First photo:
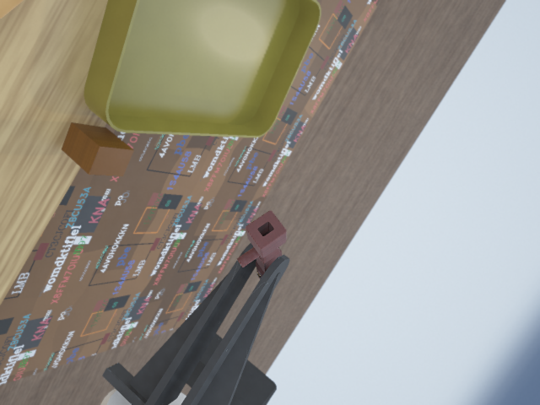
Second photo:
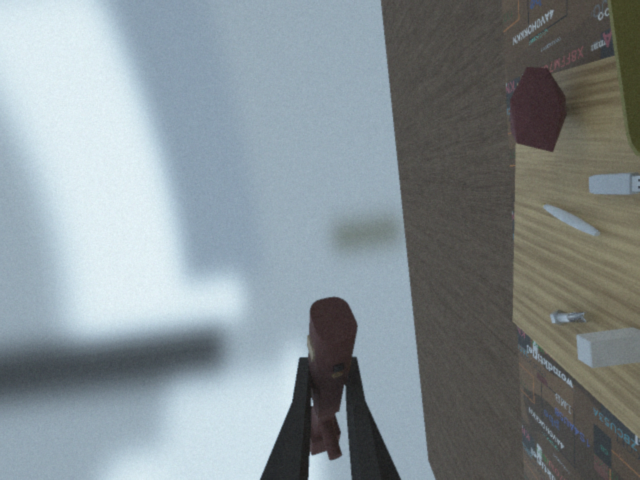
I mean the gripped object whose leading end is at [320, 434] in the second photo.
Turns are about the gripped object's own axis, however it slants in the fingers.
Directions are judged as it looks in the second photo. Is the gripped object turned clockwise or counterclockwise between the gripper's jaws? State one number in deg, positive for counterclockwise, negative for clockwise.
17
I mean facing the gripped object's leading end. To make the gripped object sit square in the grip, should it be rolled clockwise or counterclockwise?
counterclockwise
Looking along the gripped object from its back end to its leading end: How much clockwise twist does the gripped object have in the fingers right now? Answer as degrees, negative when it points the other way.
-17
